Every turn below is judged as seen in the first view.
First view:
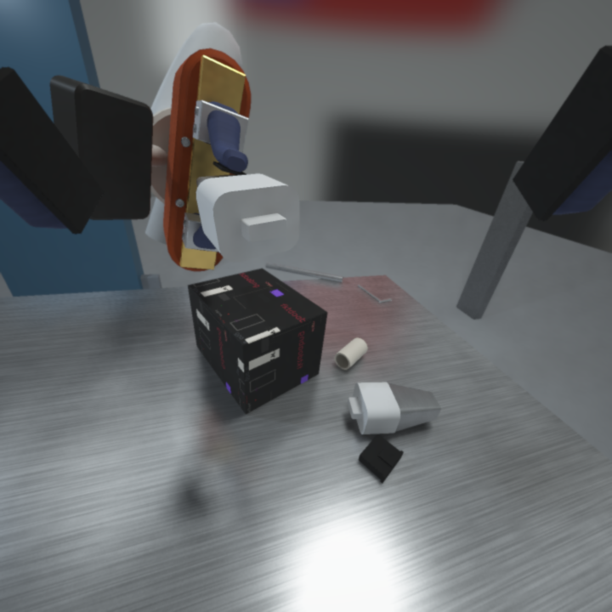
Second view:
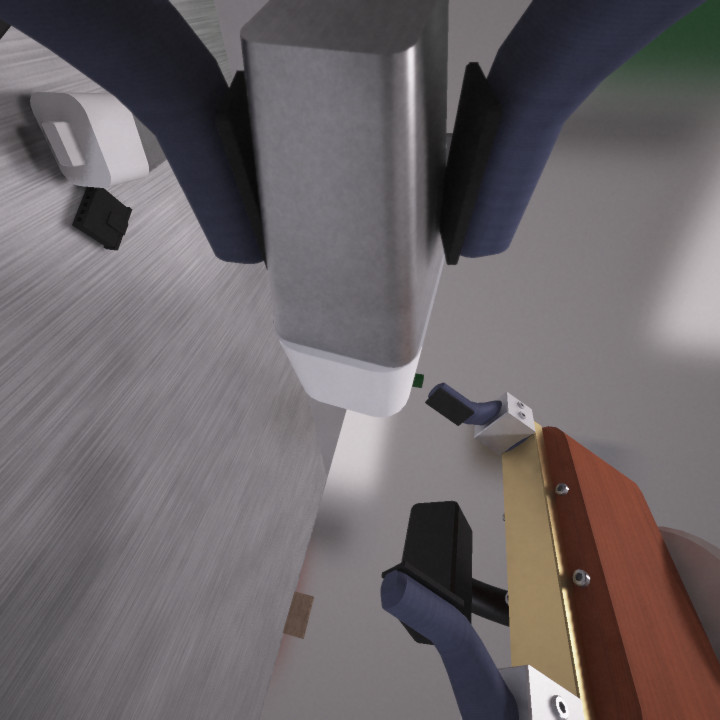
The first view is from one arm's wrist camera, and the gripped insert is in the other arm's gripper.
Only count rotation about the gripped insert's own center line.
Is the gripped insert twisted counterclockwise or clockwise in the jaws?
Counterclockwise
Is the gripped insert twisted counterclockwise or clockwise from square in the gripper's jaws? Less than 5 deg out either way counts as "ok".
Counterclockwise
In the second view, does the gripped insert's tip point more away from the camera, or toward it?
Away
